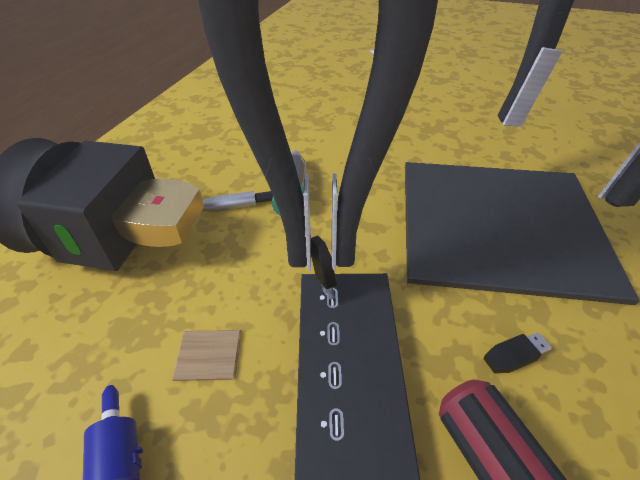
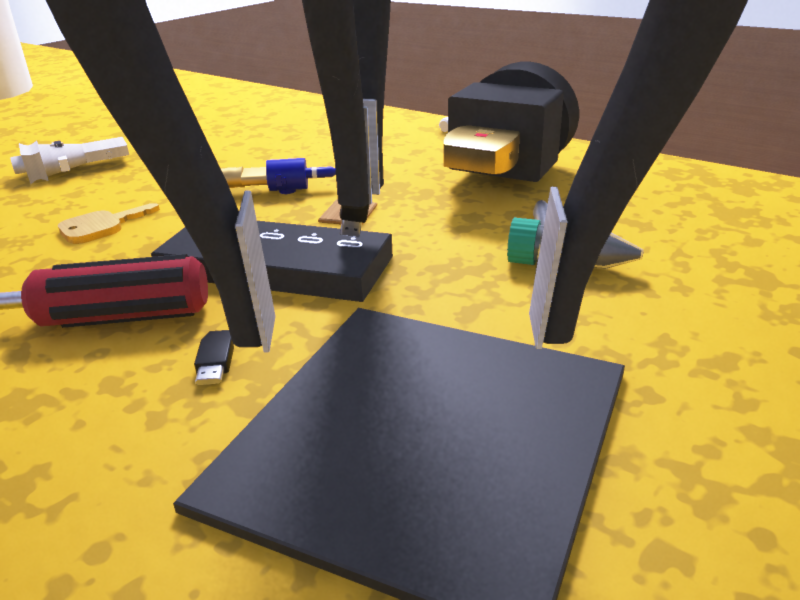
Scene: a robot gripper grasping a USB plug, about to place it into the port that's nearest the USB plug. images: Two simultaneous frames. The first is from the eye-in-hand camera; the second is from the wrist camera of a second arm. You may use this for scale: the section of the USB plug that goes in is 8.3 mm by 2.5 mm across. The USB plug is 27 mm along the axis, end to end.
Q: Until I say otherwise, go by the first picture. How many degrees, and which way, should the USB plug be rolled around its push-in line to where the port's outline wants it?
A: 25.8° clockwise.
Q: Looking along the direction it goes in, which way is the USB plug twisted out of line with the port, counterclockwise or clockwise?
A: It's twisted 25.8° counterclockwise out of line.
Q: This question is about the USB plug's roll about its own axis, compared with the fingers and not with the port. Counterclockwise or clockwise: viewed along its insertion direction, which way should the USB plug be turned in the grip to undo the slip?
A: It should be turned clockwise in the grip.
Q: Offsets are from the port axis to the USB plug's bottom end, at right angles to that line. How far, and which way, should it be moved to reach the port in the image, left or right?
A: 1.5 mm right
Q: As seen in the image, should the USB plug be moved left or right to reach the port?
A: Right
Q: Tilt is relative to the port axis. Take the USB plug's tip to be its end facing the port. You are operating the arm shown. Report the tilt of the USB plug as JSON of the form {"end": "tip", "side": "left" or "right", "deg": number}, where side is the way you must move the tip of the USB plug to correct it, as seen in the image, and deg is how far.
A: {"end": "tip", "side": "left", "deg": 9.4}
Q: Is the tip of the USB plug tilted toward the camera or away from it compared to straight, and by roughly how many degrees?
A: Toward the camera, 11.6°
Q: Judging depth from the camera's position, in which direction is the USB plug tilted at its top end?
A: Away from the camera's position
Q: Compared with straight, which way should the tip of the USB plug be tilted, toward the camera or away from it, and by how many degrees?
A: Away from the camera, 11.6°
